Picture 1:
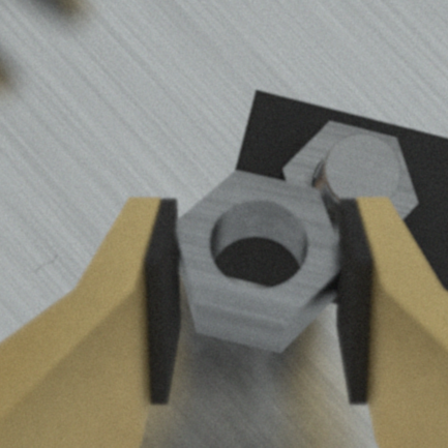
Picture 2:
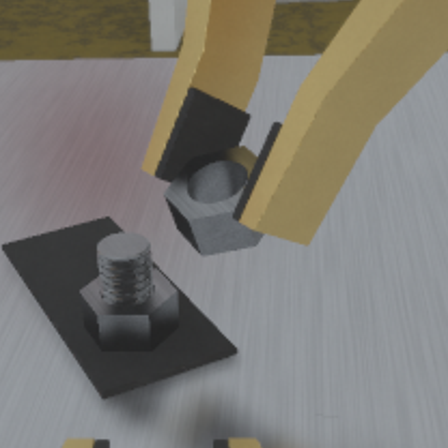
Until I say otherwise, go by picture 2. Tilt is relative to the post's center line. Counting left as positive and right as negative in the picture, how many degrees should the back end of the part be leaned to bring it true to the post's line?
-14°
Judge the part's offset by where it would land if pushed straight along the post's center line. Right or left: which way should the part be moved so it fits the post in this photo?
left
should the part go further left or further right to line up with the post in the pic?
further left
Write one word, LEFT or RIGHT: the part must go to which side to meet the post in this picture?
LEFT
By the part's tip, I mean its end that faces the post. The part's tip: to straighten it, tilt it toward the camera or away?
Toward, by 13°.
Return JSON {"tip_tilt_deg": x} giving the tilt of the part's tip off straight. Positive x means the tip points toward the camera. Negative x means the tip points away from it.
{"tip_tilt_deg": -13}
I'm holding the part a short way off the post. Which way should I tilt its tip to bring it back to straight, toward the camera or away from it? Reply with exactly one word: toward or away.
toward
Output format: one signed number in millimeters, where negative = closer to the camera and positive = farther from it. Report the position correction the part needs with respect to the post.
2.3
